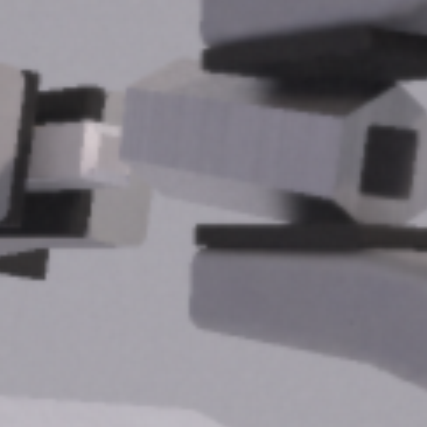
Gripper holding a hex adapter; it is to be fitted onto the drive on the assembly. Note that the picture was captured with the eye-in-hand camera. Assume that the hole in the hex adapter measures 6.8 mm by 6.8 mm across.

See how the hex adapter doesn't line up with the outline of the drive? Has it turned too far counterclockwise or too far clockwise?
counterclockwise
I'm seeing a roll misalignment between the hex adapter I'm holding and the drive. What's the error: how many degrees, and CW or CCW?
6° CCW
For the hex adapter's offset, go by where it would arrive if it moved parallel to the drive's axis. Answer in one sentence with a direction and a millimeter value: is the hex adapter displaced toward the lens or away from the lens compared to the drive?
It is displaced 1.9 mm away from the lens.
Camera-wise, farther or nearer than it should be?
Farther
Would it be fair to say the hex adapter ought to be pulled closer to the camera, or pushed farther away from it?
pulled
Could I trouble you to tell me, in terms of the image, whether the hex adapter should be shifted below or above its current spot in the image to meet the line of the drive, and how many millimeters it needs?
Below, 2.4 mm
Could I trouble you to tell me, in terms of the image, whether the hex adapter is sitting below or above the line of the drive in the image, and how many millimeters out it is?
Above, 2.4 mm
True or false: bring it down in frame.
True
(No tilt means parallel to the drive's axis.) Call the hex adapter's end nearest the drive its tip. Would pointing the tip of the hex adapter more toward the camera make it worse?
Yes
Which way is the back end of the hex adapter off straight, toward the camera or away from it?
Away from the camera, by 4°.
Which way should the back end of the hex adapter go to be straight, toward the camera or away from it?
Toward the camera, by 4°.
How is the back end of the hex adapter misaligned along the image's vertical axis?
Tilted down
